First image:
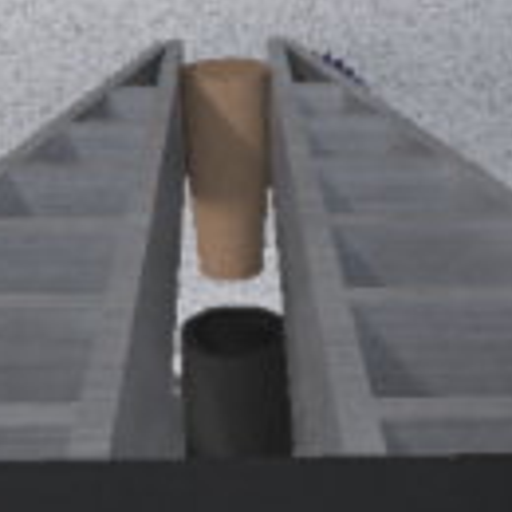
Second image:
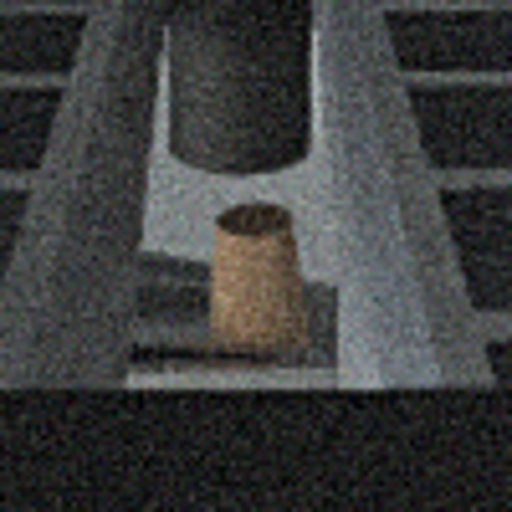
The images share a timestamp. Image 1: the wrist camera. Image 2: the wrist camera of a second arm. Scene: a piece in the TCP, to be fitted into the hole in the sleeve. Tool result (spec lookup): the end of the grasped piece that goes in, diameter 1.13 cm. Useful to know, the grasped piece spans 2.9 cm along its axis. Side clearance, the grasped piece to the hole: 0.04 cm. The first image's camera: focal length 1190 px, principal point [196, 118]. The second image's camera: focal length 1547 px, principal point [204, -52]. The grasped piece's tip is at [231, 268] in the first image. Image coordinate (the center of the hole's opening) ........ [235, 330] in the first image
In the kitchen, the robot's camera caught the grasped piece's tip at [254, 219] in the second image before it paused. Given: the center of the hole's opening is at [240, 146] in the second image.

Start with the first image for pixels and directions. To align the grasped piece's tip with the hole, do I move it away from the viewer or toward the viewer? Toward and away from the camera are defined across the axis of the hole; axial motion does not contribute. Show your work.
The first image: leading end at [231, 268], hole at [235, 330]
The second image: leading end at [254, 219], hole at [240, 146]
Let g be the gap along the axis, d the offset away from the first image's camera, and s the offset to the right in the first image
s ≈ -0.2 mm
In the first image it looks 8.5 mm out along the axis: 0.88 g + 0.48 d = 8.5
In the second image it looks 1.6 mm across the axis (right is positive): 1.0 d + 0.08 s = 1.6
Solving: g = 8.8 mm, d = 1.6 mm
=> Toward
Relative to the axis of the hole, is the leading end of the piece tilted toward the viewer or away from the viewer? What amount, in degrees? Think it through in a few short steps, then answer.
Leading end at [231, 268]
20 mm back along its center line: [226, 132]
If it were straight, that would be at [227, 133]
The difference has a component of 1.6 px away from the viewer
At about 2.41 px/mm, that's 1.6 / 2.41 = 0.7 mm
Its tail end leans asin(0.7 / 20) = 2° that way, so its leading end points toward the viewer
=> 2 degrees toward
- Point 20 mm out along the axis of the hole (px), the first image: [230, 198]
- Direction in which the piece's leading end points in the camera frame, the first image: [0.04, 0.96, 0.28]
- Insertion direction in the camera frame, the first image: [0.04, 0.95, 0.31]
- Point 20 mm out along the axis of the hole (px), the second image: [241, 307]
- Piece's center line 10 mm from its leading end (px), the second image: [257, 299]
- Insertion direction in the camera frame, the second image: [-0.01, -0.96, -0.28]
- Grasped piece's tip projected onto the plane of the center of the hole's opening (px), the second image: [254, 147]
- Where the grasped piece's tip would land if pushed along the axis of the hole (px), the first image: [233, 325]
